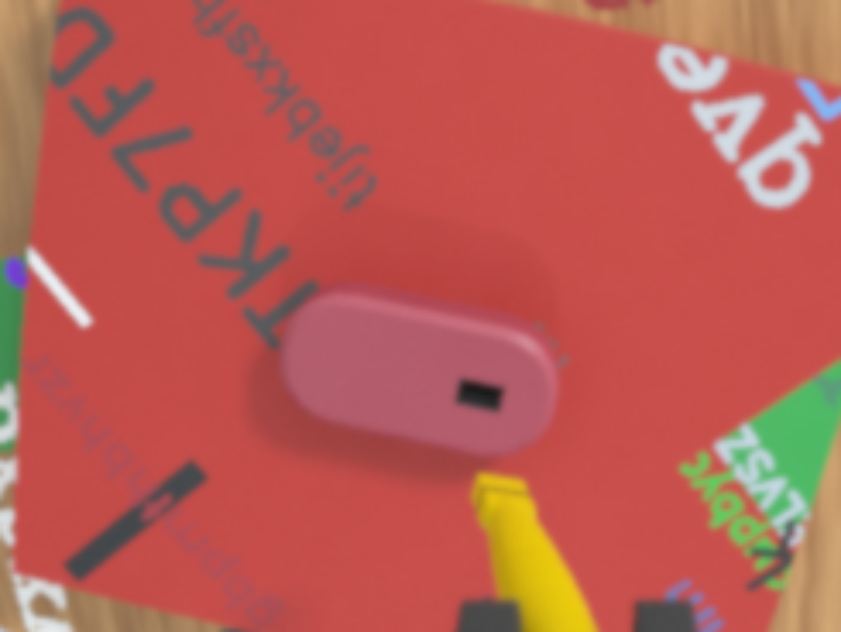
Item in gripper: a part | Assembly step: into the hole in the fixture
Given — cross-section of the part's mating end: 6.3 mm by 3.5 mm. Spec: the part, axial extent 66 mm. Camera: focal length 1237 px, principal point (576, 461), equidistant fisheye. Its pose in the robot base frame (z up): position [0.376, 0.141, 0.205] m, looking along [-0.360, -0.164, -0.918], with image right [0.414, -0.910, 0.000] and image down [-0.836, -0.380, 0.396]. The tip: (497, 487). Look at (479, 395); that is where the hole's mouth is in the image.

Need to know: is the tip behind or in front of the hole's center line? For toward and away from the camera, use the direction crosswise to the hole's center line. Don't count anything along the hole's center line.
behind

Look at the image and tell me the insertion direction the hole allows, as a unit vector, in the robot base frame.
[0.00, 0.00, -1.00]

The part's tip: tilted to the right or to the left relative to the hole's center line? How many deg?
13.1 degrees left

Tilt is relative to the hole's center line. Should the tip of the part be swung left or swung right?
It should be swung right.

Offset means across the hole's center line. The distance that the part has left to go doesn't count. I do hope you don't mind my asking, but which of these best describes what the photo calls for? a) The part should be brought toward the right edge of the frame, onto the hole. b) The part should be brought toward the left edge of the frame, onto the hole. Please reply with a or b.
b

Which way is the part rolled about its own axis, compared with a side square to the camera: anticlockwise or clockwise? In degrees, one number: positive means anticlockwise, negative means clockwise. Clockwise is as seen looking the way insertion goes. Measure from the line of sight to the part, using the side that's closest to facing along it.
-33.5

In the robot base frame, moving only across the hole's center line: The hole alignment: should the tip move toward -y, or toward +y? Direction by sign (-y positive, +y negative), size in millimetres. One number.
-5.0

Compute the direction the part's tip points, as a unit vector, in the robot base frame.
[-0.06, 0.22, -0.97]

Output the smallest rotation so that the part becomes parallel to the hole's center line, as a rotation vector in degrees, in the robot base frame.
[-13, -3, 0]

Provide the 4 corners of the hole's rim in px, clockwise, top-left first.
(461, 379), (503, 388), (497, 411), (456, 402)

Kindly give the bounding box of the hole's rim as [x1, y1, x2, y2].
[456, 379, 503, 411]

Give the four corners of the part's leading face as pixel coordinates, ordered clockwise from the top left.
(477, 472), (522, 479), (516, 503), (471, 495)

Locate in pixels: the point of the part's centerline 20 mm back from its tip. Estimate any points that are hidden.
(525, 561)

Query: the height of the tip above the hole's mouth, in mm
28.6

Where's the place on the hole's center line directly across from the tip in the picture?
(463, 470)

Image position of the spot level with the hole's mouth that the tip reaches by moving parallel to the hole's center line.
(508, 410)
